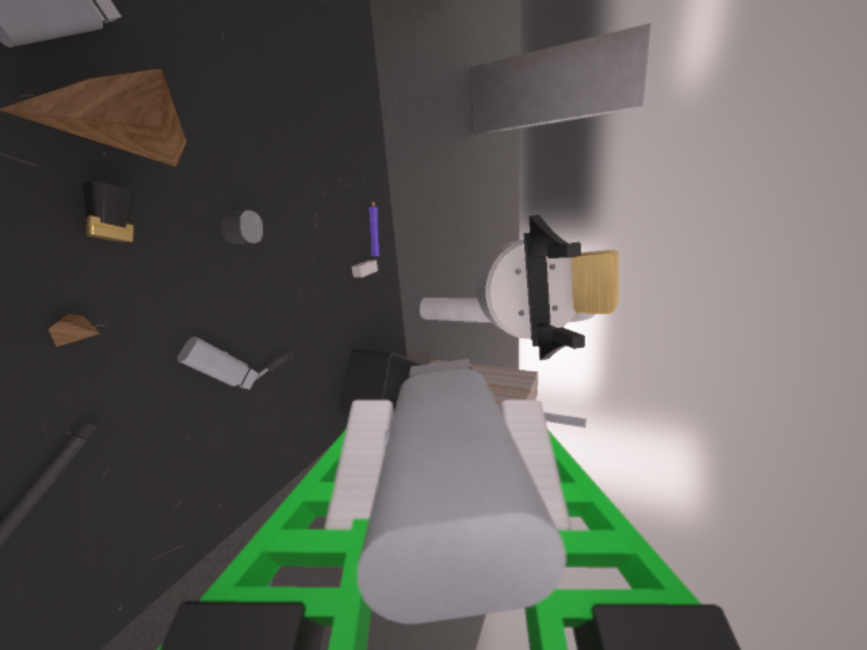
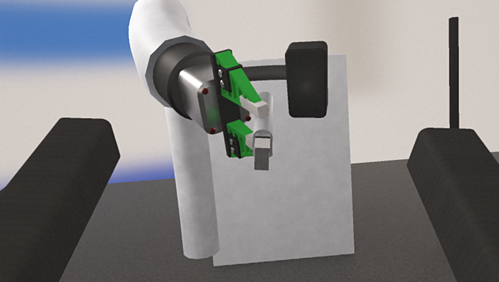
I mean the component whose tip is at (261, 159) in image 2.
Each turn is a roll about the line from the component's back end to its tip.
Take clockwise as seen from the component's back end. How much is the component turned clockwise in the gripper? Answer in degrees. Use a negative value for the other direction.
-7
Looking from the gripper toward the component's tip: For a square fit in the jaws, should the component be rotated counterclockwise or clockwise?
clockwise
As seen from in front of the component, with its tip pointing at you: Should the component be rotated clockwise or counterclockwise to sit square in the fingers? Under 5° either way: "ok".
counterclockwise
